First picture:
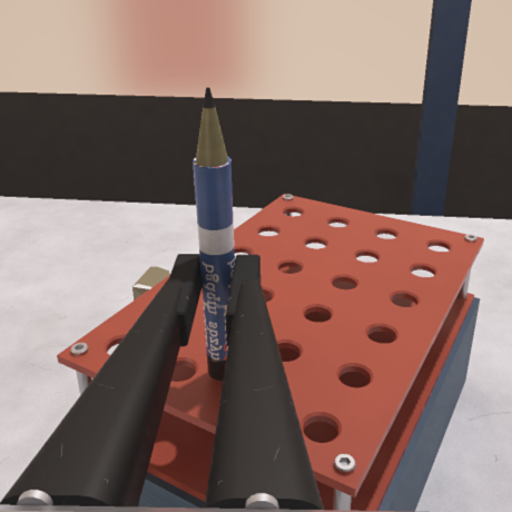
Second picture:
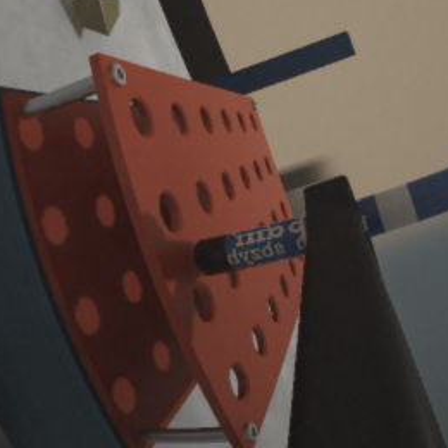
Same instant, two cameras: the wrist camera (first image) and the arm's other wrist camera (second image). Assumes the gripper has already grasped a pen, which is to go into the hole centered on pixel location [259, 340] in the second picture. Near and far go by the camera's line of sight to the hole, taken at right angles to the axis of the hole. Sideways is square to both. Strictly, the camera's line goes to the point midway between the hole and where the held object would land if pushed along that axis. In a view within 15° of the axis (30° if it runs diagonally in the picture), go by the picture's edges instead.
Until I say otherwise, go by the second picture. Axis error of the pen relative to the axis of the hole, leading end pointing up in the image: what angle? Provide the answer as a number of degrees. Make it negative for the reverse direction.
2.1

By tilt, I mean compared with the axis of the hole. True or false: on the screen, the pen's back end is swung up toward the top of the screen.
False

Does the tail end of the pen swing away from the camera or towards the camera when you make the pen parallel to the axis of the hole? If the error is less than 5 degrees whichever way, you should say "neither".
neither

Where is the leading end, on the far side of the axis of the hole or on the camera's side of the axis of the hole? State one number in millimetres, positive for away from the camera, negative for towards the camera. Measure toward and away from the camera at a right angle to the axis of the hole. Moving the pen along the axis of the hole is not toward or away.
-33.4
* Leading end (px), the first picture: (223, 371)
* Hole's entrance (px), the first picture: (354, 374)
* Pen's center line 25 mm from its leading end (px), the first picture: (220, 311)
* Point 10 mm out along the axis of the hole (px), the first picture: (356, 350)
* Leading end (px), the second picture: (201, 258)
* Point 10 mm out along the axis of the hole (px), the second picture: (288, 334)
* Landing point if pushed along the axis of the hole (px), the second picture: (196, 259)
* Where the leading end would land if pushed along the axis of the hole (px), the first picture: (223, 375)
